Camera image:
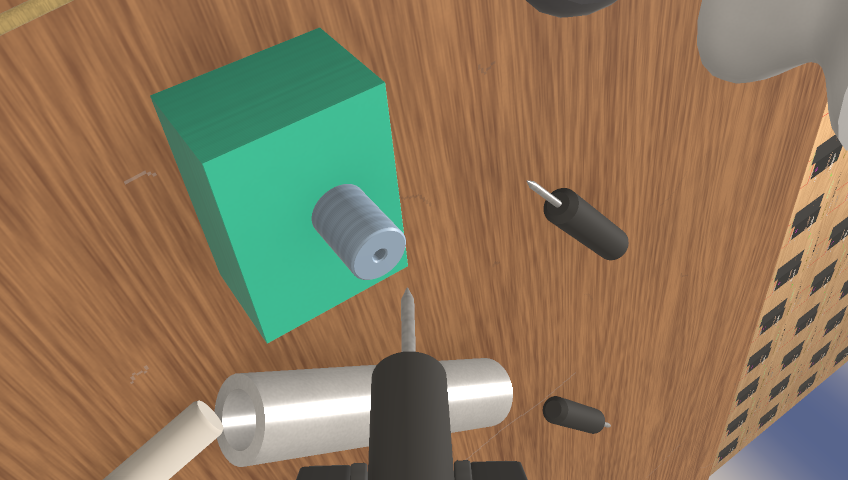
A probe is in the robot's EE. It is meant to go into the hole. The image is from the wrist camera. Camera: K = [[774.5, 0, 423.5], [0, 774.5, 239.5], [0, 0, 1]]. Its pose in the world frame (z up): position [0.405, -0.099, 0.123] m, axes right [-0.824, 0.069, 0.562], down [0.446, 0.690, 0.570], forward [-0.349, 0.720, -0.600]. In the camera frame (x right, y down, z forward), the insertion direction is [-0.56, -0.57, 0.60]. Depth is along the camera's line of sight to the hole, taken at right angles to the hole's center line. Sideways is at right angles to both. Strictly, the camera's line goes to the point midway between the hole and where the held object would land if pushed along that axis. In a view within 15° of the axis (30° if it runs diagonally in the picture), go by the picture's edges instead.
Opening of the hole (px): (380, 255)
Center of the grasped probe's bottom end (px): (407, 288)
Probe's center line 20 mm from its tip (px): (408, 371)
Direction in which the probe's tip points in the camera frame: [-0.03, -0.57, 0.82]
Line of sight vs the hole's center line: 52 degrees
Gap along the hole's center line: 0.9 cm
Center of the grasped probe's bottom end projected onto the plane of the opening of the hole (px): (380, 258)

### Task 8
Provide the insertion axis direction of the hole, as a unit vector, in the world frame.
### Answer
[0.00, 0.00, -1.00]

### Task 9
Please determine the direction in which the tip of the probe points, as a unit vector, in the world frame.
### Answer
[-0.51, 0.20, -0.83]

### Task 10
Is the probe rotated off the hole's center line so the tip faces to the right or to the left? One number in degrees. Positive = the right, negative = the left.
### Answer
24

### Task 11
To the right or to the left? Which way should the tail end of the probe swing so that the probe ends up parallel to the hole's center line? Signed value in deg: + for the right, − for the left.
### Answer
24

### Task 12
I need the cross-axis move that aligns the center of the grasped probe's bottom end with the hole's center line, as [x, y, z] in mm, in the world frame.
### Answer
[-0.1, -0.6, 0.0]

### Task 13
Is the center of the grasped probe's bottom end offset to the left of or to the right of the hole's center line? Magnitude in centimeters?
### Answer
0.0 cm

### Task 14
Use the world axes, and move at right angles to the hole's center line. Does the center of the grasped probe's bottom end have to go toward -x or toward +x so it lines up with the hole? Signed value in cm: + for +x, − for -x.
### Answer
0.0

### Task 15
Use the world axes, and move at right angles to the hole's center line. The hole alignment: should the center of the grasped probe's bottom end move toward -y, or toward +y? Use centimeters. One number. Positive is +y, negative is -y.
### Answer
-0.1

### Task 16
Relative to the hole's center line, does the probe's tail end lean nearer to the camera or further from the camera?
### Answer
Nearer

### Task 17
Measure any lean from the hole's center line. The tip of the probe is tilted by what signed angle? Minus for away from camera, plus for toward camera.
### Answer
-24°
